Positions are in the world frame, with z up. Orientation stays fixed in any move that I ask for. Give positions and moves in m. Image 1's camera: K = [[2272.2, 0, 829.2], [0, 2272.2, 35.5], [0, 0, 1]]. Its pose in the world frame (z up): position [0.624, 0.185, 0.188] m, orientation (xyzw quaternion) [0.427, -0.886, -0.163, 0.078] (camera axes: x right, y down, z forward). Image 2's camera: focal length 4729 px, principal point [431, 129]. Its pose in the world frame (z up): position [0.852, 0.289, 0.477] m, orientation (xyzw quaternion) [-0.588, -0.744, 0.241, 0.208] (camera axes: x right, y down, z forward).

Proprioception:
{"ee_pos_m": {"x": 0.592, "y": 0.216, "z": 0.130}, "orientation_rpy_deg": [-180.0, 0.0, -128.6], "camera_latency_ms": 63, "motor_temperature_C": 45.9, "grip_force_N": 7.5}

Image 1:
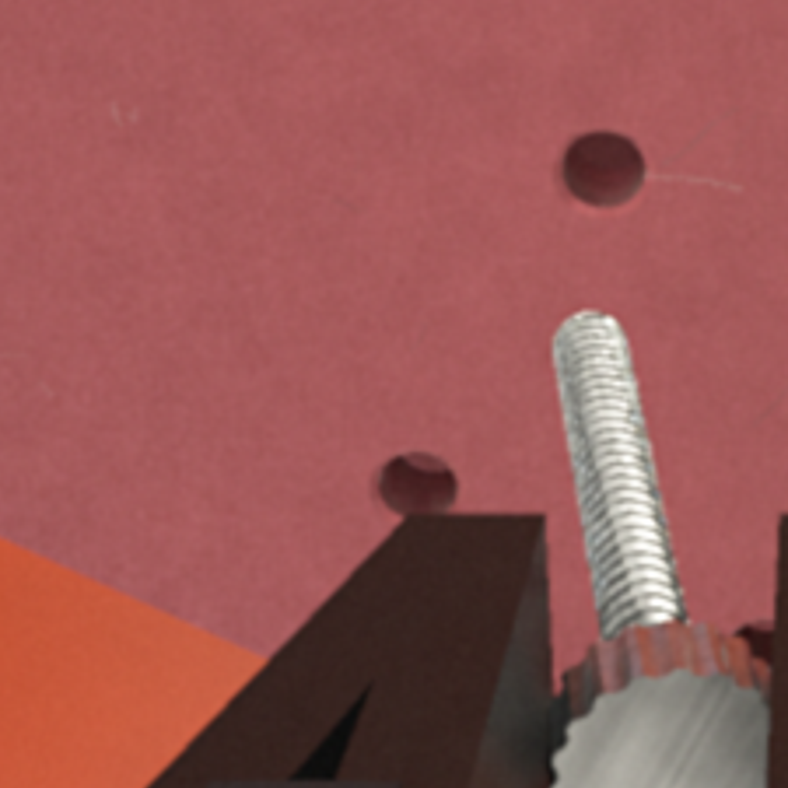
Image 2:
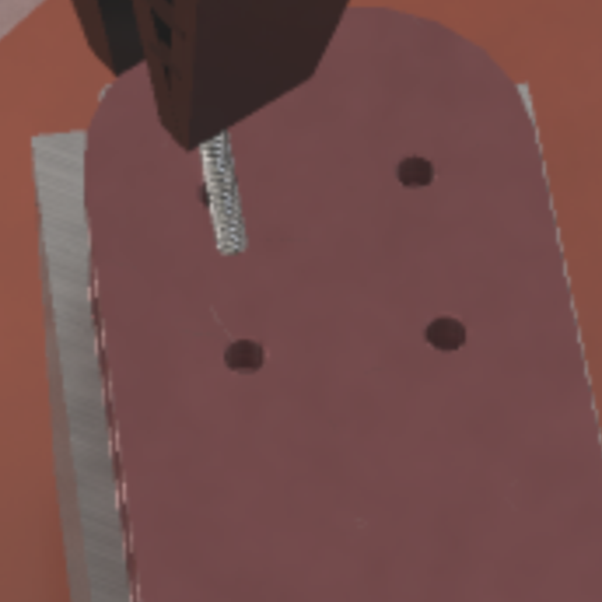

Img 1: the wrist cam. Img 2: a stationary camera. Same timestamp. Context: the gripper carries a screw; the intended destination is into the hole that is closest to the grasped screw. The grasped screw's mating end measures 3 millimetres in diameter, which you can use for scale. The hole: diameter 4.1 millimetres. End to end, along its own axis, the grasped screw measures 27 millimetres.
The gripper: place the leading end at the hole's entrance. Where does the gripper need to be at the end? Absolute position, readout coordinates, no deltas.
{"x": 0.592, "y": 0.217, "z": 0.112}
